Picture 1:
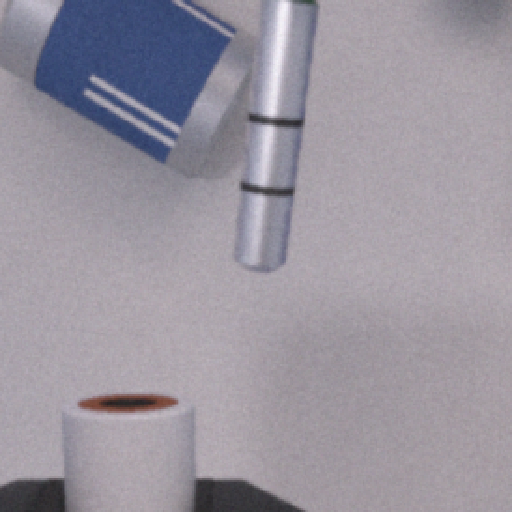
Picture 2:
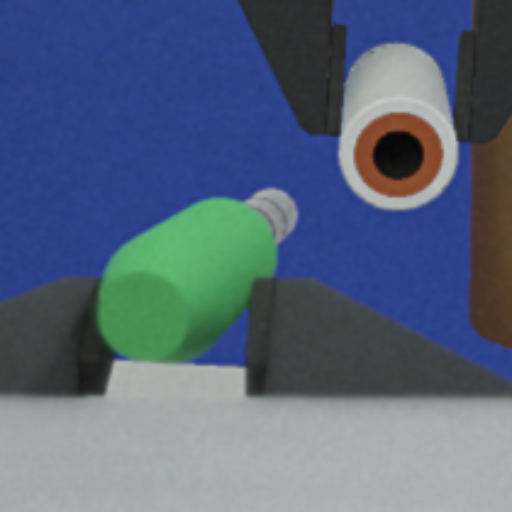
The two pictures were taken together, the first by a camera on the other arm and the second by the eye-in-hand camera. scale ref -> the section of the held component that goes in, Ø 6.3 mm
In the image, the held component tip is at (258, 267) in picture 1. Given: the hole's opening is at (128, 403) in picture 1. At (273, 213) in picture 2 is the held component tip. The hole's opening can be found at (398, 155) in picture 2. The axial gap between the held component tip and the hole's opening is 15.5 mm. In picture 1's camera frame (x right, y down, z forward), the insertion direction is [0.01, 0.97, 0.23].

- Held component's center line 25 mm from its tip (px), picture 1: (285, 42)
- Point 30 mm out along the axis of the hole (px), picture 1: (120, 139)
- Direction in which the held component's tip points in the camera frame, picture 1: [-0.10, 0.91, 0.40]
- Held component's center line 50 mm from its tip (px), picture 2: (173, 292)
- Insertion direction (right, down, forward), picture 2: [0.07, -0.37, 0.93]
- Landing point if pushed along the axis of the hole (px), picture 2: (281, 175)
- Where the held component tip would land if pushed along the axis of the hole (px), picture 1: (258, 396)

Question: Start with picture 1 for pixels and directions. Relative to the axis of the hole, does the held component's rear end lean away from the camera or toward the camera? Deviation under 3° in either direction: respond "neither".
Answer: Toward

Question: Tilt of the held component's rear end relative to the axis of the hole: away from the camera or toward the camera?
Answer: Toward

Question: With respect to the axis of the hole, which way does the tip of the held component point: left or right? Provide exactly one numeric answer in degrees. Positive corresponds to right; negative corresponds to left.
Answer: -6

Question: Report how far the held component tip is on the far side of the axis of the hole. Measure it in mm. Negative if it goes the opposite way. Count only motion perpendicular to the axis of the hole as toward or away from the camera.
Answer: 3.2

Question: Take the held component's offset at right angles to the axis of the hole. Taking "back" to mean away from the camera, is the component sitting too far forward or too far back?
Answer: too far back

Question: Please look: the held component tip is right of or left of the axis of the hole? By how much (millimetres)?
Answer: Right, 15.7 mm

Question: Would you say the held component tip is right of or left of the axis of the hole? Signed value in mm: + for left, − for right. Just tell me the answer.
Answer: -15.7
